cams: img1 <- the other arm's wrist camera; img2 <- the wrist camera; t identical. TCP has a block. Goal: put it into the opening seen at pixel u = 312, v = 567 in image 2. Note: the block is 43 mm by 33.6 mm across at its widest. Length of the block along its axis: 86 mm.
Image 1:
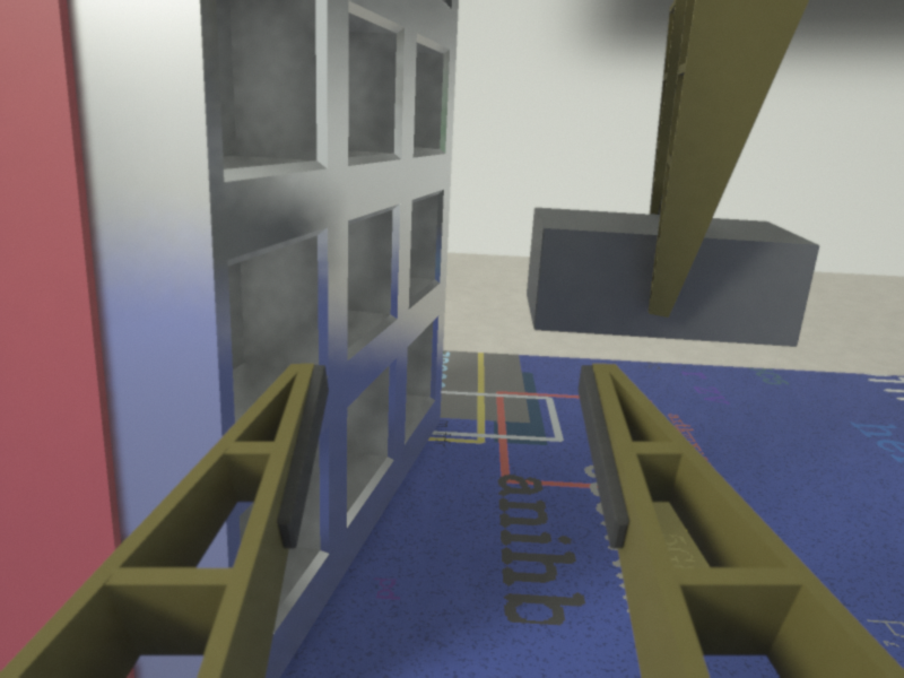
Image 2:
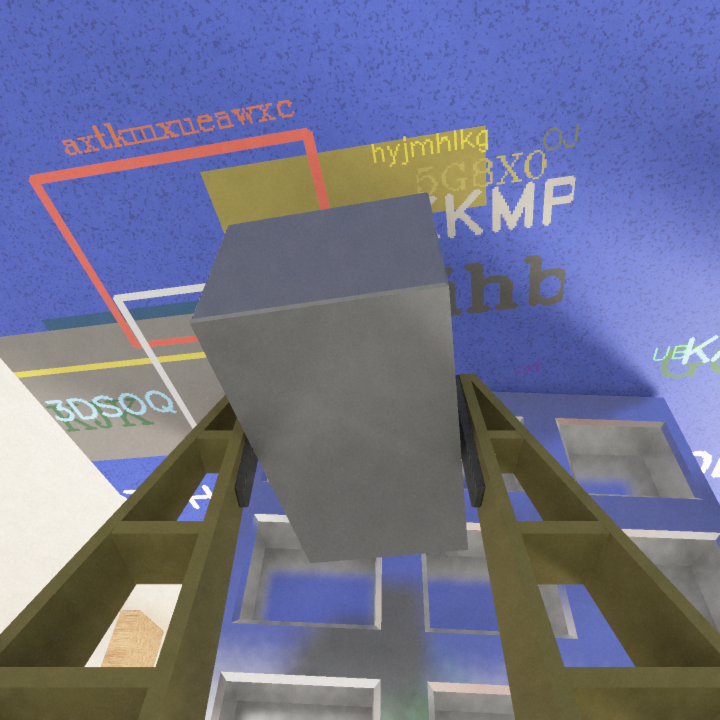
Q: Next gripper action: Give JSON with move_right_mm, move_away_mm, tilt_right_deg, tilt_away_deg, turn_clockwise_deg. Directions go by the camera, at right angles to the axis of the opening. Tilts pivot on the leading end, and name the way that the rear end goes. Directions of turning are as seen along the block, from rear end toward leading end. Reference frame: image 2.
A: {"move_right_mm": -24.1, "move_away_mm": 2.4, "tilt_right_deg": 10, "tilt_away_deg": -1, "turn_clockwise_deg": 2}
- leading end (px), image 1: [533, 265]
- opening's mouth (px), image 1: [427, 245]
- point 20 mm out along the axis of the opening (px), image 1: [477, 250]
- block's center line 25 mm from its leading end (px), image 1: [605, 269]
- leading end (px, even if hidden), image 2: [385, 503]
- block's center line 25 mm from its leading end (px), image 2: [372, 451]
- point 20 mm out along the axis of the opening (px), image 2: [309, 539]
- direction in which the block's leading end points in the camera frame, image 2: [0.17, 0.73, 0.66]
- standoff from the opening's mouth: 44 mm
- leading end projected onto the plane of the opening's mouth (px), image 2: [380, 571]
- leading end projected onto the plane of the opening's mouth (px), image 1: [410, 254]
